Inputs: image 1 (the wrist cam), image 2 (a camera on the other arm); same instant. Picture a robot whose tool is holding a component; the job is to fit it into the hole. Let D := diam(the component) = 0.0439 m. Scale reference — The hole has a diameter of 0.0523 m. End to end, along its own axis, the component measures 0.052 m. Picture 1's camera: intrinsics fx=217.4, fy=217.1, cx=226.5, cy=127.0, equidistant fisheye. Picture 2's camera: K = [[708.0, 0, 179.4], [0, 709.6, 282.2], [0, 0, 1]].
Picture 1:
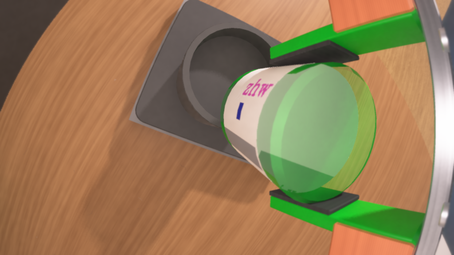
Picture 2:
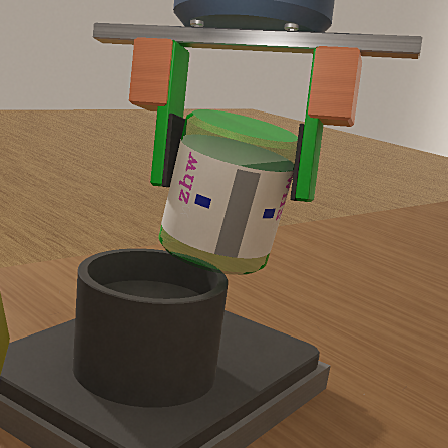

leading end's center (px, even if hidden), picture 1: x=262, y=113
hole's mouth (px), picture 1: x=239, y=74
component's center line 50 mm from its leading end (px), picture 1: x=334, y=137
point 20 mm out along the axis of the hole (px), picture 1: x=254, y=66
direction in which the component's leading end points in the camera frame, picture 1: [-0.29, -0.19, 0.94]
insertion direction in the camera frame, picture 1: [-0.29, -0.06, 0.95]
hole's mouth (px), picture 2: x=153, y=273
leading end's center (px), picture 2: x=211, y=252
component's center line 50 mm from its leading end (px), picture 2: x=244, y=129
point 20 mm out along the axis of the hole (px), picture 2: x=157, y=224
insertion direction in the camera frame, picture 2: [-0.10, 0.93, 0.36]
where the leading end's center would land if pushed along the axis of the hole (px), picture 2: x=208, y=276
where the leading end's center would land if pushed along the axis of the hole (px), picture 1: x=254, y=113
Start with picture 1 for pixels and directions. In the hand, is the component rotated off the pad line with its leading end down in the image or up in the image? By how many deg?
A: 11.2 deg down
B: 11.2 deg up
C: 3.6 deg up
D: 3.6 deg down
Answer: B
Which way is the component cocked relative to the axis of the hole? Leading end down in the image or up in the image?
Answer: up
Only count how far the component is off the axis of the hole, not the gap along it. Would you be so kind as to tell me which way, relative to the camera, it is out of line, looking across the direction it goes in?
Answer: Away from the camera
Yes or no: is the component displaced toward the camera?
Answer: No
